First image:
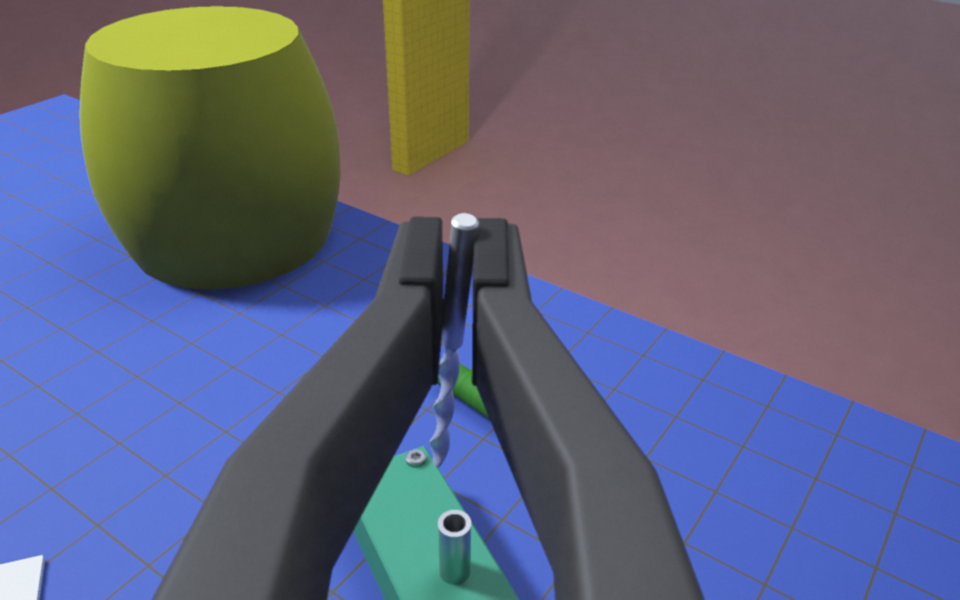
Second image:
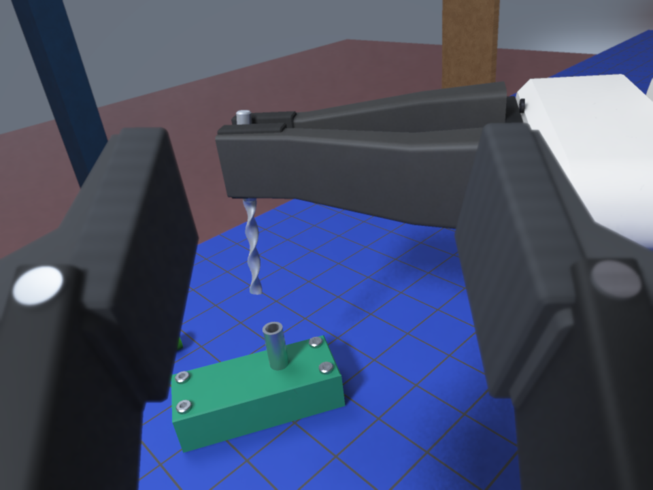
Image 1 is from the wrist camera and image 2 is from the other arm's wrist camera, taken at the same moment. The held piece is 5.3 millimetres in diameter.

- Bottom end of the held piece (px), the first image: (437, 459)
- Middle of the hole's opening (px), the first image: (454, 523)
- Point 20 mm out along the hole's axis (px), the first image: (454, 472)
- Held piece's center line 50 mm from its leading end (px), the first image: (454, 315)
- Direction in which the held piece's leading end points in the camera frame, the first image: [-0.11, 0.76, 0.64]
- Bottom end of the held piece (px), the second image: (256, 292)
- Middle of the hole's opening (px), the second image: (272, 328)
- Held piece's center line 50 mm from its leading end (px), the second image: (248, 179)
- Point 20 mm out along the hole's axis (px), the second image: (265, 291)
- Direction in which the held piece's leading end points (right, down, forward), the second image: [0.00, 0.90, 0.43]
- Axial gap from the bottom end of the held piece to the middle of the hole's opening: 22.2 mm
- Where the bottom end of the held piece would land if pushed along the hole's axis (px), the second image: (264, 334)
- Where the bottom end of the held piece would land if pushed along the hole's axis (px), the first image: (439, 516)

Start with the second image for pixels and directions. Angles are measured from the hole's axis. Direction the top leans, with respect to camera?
Away from the camera.

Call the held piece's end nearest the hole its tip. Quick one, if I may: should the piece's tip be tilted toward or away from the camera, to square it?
Away

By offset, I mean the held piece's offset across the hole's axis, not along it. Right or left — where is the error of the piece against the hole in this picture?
Left

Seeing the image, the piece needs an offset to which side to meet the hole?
The right

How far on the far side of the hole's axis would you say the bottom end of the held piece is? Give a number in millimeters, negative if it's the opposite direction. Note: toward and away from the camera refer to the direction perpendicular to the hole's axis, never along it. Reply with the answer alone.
-3.0

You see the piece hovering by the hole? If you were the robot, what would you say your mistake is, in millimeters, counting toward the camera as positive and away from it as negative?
+3.0 mm

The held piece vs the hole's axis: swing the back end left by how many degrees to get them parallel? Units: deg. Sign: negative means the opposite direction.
7

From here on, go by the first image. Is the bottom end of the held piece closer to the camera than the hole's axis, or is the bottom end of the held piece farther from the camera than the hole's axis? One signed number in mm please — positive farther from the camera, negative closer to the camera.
2.5

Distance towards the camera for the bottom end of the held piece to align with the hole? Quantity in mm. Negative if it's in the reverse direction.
2.5
